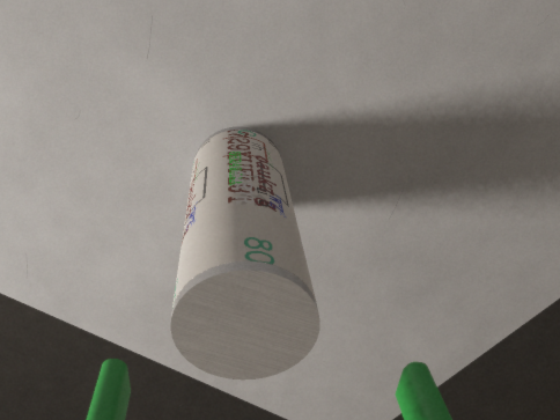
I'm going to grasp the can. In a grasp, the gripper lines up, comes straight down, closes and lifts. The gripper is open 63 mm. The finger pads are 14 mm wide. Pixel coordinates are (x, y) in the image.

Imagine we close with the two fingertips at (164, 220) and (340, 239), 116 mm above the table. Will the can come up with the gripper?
No
